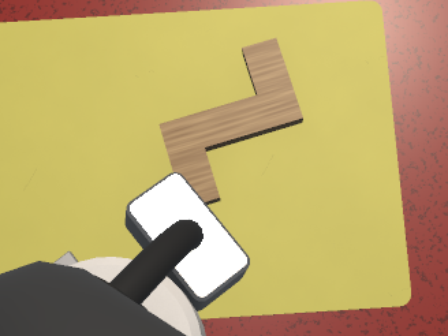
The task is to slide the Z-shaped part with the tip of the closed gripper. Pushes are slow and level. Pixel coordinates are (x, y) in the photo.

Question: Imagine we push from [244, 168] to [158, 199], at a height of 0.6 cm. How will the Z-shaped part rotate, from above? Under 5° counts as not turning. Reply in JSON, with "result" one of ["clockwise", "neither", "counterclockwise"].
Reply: {"result": "clockwise"}
